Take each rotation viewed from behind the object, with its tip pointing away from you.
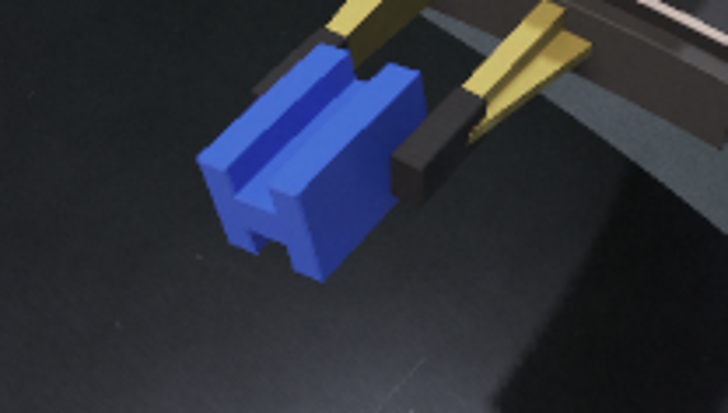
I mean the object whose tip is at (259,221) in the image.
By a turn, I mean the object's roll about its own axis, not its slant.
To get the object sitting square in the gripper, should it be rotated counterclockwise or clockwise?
Counterclockwise
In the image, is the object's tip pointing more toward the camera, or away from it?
Toward
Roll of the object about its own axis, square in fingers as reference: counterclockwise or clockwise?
Clockwise
